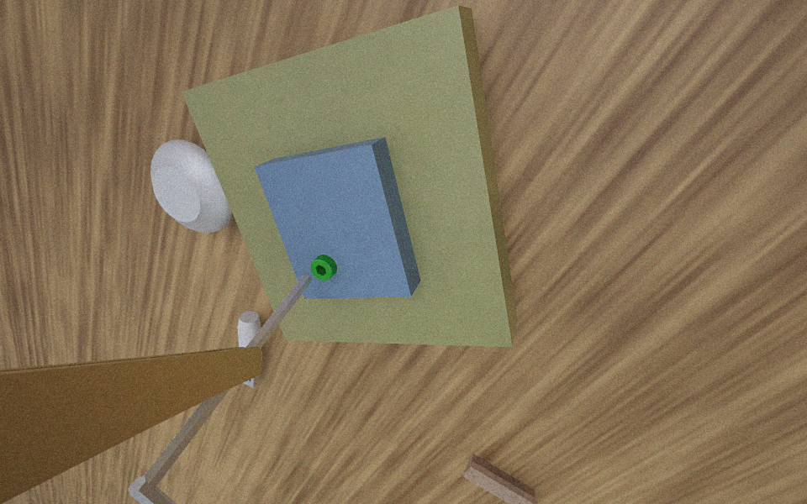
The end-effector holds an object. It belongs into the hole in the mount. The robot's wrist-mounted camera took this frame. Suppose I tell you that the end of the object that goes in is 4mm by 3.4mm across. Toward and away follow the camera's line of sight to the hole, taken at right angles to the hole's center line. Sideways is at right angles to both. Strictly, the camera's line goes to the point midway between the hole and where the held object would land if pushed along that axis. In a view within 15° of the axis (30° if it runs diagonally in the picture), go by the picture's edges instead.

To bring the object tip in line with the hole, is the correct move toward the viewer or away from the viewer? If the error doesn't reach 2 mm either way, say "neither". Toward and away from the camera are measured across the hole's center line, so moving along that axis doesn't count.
Toward

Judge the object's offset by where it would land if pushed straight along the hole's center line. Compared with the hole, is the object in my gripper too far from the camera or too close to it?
It's too far from the camera.

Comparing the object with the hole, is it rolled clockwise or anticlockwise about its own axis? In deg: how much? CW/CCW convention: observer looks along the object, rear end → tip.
Unclear from this view: probably between 17° clockwise and 12° anticlockwise. I'd look again from closer, or from another side.

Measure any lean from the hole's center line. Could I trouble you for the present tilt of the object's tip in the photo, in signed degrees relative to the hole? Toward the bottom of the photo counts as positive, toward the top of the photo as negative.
-7°

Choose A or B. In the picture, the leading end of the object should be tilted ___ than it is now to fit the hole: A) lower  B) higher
A

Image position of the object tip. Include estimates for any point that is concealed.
(307, 277)

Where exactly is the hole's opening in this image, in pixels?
(320, 270)

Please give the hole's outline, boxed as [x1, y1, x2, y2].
[315, 265, 325, 276]

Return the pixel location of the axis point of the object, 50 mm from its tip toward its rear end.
(213, 398)

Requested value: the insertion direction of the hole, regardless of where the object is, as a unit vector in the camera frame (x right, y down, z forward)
[0.33, -0.45, 0.83]

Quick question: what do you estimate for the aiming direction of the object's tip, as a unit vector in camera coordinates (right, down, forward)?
[0.30, -0.57, 0.76]

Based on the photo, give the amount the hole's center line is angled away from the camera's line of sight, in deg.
43°

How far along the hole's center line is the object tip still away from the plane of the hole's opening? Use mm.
4 mm

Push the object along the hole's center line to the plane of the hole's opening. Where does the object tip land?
(314, 271)
